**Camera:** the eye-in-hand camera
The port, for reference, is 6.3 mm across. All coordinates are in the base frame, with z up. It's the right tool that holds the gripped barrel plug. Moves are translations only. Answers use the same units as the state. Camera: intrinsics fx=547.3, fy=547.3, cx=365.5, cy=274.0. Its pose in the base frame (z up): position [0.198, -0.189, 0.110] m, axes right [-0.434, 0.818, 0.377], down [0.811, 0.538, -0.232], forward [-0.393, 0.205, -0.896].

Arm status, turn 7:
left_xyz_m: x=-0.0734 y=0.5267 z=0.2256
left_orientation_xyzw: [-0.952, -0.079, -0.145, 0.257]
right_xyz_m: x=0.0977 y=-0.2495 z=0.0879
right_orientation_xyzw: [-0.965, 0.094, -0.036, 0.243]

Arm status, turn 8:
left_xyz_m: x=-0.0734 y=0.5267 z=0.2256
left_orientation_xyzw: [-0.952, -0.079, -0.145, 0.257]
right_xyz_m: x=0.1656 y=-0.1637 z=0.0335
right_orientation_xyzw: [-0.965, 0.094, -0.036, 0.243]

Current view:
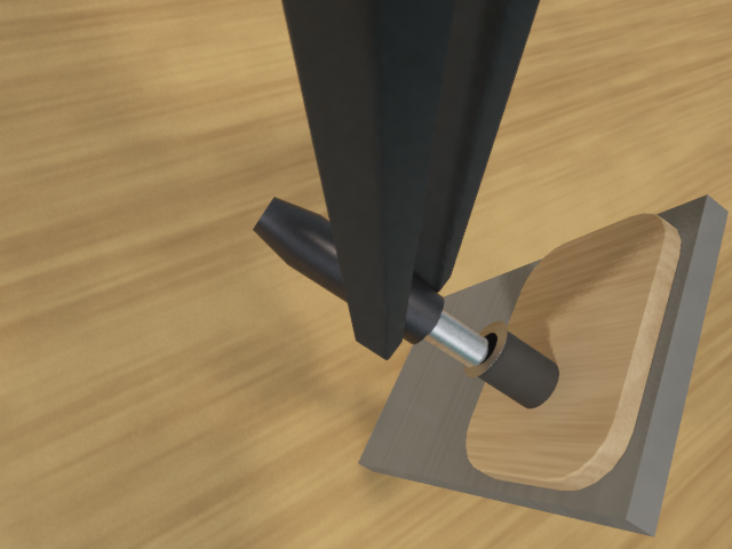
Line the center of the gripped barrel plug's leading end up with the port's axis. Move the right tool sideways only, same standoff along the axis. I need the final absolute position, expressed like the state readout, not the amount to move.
x=0.1634 y=-0.1637 z=0.0316
